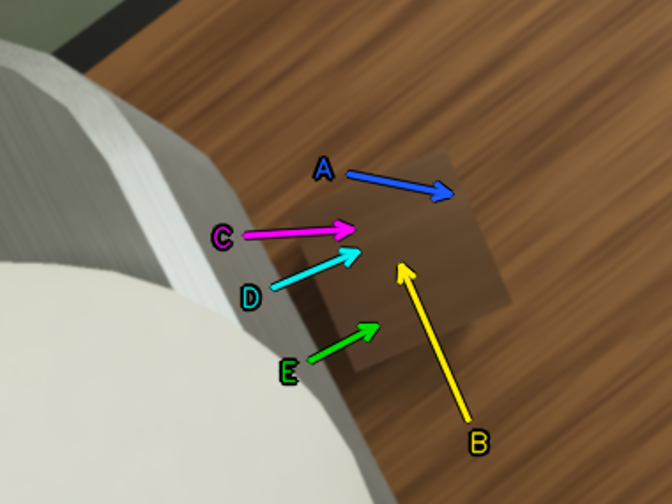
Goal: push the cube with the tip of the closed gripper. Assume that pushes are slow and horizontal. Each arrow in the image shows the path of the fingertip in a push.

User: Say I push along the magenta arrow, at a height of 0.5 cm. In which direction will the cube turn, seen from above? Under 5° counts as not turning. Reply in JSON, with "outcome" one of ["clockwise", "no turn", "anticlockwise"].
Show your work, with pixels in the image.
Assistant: The push goes from (246, 235) to (351, 229).
In the image, it goes mostly right.
The center of mass is at (400, 261).
The push's line passes above the center of mass.
Pushing right, above the center of mass, turns it clockwise.
Answer: {"outcome": "clockwise"}
